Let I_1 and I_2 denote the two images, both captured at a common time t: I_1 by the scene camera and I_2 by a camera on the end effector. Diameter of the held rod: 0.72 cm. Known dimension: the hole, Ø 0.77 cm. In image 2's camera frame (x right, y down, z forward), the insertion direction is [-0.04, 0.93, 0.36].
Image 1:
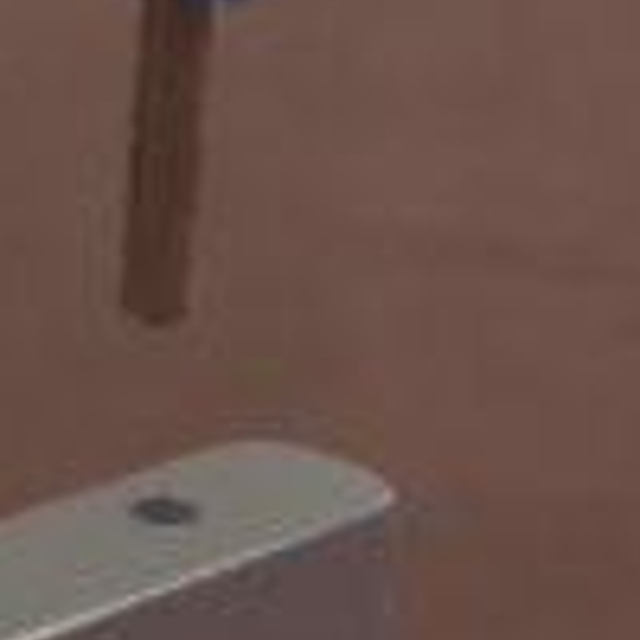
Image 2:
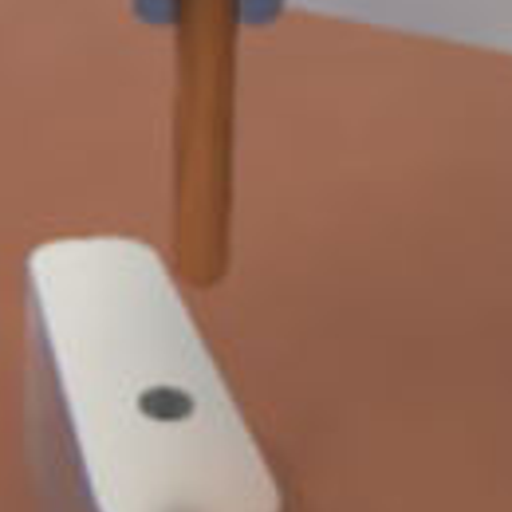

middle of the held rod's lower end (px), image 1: (153, 316)
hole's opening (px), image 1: (164, 511)
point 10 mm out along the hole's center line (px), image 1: (166, 415)
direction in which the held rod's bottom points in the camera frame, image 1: [-0.06, 0.98, 0.19]
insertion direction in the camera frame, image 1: [-0.01, 0.99, 0.15]
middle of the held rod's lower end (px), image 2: (200, 278)
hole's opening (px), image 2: (166, 403)
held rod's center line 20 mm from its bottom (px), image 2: (203, 132)
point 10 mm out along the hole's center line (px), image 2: (170, 339)
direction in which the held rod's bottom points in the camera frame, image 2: [0.01, 0.93, 0.38]
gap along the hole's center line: 19 mm
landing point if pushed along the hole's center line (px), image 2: (190, 405)
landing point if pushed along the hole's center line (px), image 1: (148, 500)
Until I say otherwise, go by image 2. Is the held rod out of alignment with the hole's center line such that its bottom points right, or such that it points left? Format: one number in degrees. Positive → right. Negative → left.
3
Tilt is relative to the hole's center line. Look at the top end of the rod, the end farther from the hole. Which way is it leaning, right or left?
Left
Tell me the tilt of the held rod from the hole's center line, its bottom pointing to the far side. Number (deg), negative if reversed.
1
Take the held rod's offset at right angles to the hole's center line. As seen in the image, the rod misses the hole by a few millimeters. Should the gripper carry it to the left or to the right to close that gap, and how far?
To the left, 3 mm
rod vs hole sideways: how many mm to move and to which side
3 mm, left
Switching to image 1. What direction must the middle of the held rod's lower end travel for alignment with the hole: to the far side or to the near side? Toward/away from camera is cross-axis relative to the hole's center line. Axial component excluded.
near side
